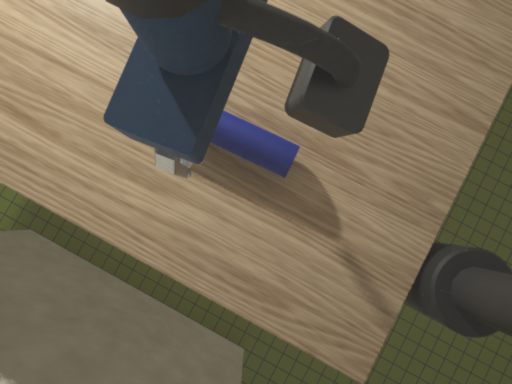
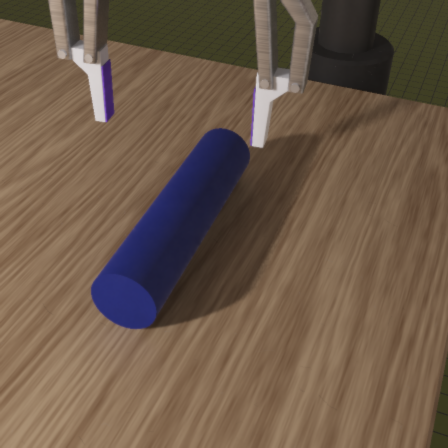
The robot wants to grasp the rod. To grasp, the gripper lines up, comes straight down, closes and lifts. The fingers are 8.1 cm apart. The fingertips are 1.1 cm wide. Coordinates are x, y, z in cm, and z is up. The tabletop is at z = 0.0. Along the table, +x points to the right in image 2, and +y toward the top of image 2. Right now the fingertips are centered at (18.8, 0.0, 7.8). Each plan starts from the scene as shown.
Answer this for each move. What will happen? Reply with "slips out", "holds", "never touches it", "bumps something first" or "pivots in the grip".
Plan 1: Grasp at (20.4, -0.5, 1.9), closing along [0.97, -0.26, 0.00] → holds
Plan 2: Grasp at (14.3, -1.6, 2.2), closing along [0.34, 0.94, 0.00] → never touches it
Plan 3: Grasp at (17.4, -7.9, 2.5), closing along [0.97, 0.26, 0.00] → slips out
